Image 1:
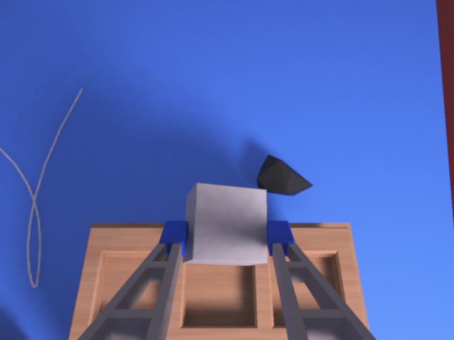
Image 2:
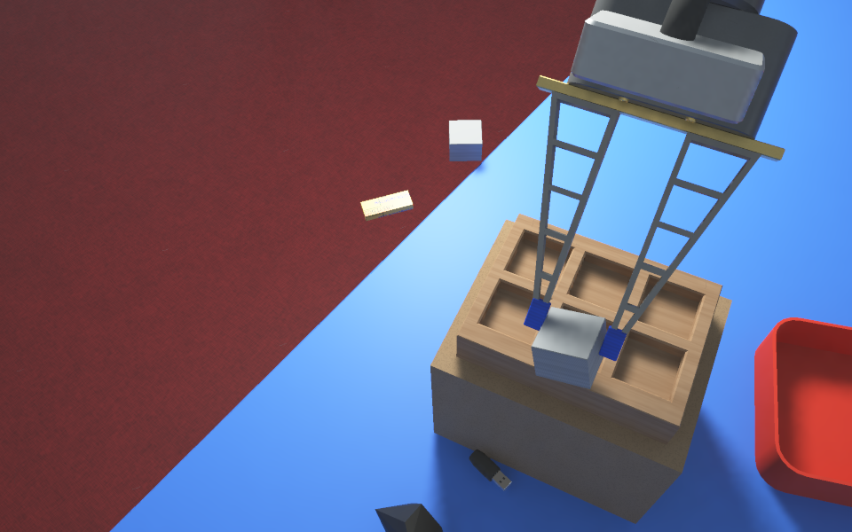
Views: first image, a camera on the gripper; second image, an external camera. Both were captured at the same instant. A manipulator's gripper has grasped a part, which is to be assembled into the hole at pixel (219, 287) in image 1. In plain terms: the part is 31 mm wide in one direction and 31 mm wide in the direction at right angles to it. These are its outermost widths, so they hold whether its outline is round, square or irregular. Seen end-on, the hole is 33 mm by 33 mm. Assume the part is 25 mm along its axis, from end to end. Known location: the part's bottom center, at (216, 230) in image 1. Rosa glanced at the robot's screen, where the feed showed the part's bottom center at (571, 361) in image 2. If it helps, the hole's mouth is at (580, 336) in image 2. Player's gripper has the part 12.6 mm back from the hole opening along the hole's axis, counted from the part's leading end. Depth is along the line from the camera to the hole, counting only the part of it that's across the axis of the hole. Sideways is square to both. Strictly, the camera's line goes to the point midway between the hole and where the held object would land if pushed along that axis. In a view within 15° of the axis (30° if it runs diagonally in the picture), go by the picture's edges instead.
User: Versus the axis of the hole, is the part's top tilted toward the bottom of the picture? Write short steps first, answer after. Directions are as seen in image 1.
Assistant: Bottom at (216, 230)
20 mm back along its center line: (228, 224)
If it were straight, that would be at (215, 216)
The difference has a component of 7.1 px toward the bottom of the picture
At about 2.25 px/mm, that's 7.1 / 2.25 = 3.2 mm
Its top leans asin(3.2 / 20) = 9° that way, so its bottom points toward the top of the picture
=> yes

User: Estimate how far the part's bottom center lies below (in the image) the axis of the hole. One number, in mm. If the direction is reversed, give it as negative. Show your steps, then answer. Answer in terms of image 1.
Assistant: Bottom at (216, 230), hole at (219, 287)
Gap along the axis ≈ 12.6 mm
Pushed straight in, it lands at (217, 238)
Its miss has a component of 48.9 px toward the top of the picture
Scale that way ≈ 2.05 px/mm
Offset = 48.9 / 2.05 = 23.9 mm
=> -23.9

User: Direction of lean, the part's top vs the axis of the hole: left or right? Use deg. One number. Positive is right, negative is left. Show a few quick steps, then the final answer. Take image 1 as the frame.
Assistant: Bottom at (216, 230)
20 mm back along its center line: (228, 224)
If it were straight, that would be at (215, 216)
The difference has a component of 13.1 px right
At about 2.37 px/mm, that's 13.1 / 2.37 = 5.5 mm
Its top leans asin(5.5 / 20) = 16° that way, so its bottom points left
=> 16

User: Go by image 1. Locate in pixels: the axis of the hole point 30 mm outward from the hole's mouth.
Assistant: (217, 275)

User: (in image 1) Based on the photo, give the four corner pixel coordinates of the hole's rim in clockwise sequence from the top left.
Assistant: (186, 252), (252, 252), (255, 325), (182, 325)

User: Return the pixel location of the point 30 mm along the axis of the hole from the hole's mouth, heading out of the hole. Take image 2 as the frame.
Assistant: (589, 312)

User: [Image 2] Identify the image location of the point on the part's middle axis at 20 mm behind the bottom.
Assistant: (569, 337)

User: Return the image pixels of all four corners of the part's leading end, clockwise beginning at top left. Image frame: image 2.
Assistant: (555, 335), (607, 347), (590, 389), (535, 375)

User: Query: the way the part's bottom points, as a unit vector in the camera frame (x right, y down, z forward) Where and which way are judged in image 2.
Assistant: [0.21, 0.73, 0.65]

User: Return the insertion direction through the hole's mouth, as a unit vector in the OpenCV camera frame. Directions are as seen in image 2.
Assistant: [0.03, 0.54, 0.84]

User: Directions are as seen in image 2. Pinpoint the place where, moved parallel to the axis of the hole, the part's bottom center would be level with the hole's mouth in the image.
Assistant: (568, 371)
